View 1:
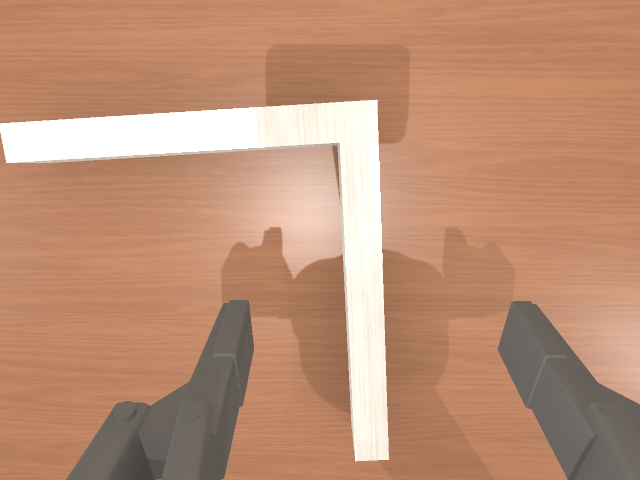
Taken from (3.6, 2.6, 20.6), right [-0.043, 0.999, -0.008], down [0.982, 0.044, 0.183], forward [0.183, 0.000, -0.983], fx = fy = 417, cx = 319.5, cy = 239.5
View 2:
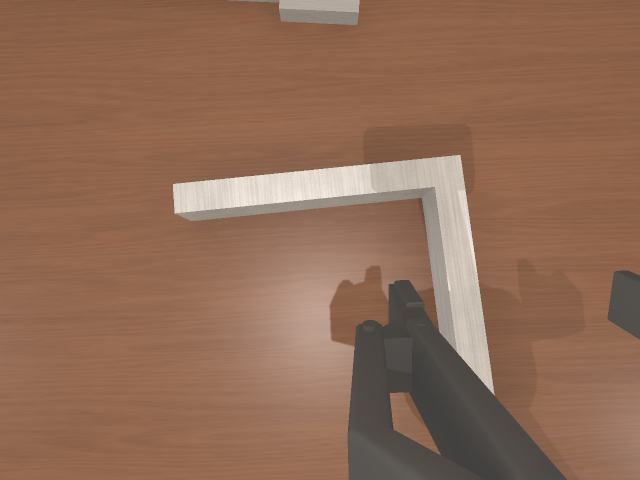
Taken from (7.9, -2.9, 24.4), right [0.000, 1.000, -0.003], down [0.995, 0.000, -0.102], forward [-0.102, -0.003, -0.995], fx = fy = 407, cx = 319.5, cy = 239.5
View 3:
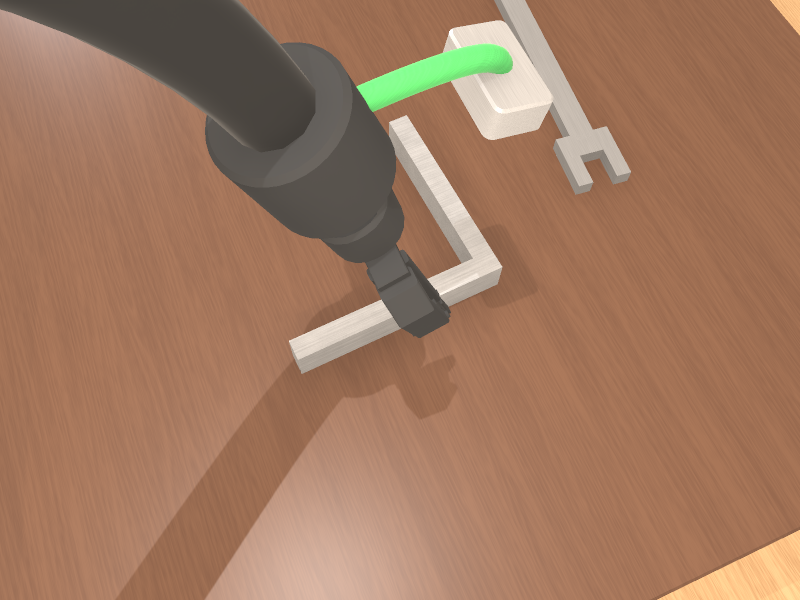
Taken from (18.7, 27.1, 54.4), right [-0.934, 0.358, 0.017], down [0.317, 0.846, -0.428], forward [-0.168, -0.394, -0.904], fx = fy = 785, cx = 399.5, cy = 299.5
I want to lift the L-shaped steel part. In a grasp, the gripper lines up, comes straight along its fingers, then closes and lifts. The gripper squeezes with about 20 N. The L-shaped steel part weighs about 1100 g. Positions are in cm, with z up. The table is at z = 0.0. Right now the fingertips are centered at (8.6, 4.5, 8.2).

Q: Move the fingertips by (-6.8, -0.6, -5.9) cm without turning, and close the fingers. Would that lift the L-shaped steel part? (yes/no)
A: no

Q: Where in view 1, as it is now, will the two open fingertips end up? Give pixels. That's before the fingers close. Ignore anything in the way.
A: (262, 120) and (449, 120)

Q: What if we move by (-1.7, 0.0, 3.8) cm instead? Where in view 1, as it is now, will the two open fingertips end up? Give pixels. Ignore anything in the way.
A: (223, 317) and (587, 318)

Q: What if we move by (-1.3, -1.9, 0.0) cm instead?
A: (189, 282) and (445, 283)
